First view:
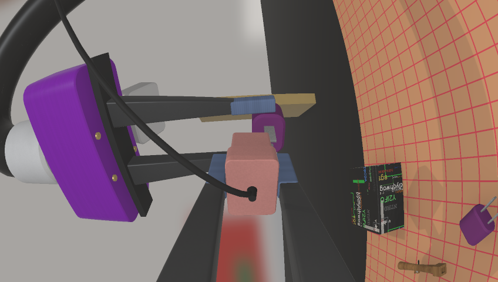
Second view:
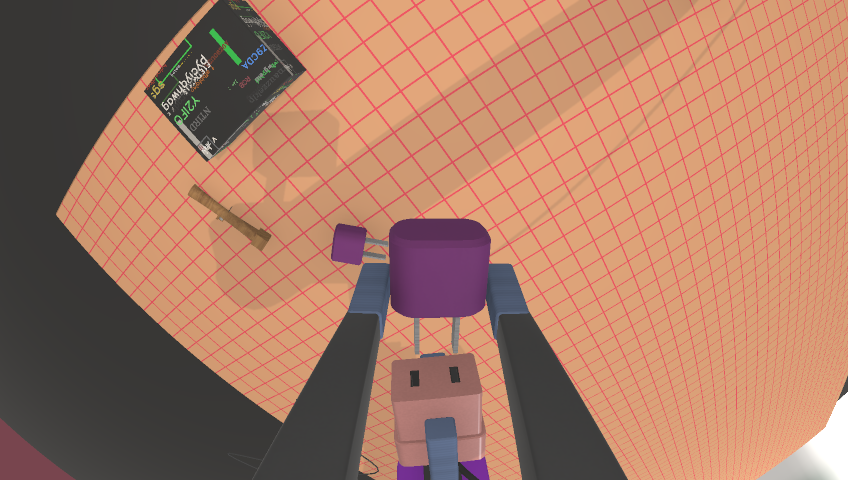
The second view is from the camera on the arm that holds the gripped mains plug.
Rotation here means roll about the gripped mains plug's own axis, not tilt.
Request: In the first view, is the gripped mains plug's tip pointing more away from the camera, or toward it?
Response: Toward
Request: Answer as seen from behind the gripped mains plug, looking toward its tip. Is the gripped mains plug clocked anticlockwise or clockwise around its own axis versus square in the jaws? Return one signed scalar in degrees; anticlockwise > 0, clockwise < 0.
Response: 4
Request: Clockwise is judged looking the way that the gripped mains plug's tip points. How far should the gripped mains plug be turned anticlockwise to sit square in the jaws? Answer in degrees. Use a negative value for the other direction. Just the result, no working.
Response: -4
